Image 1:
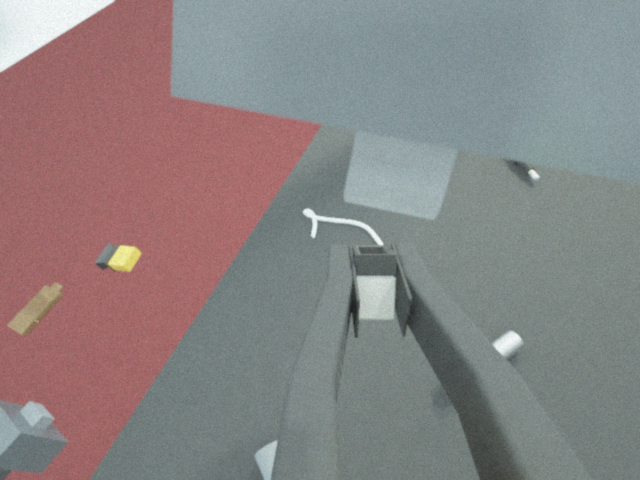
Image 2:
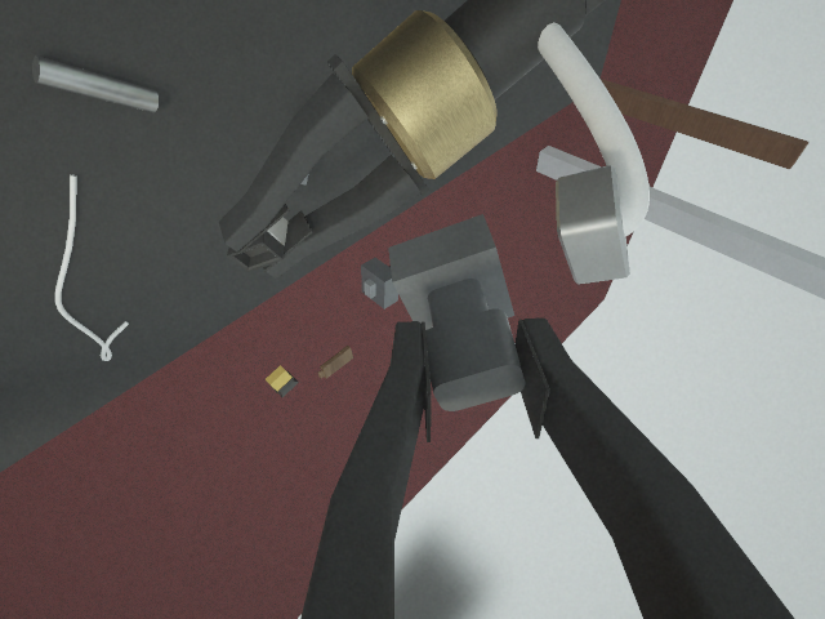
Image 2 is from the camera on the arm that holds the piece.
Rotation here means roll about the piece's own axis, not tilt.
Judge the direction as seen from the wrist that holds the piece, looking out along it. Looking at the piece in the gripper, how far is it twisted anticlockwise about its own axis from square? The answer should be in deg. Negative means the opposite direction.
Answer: 19.2
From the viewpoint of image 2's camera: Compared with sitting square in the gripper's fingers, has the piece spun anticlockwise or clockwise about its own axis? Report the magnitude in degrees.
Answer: anticlockwise, 19.2 degrees
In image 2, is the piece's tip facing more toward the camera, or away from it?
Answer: away
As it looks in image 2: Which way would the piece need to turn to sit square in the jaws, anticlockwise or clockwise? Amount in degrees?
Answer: clockwise, 19.2 degrees
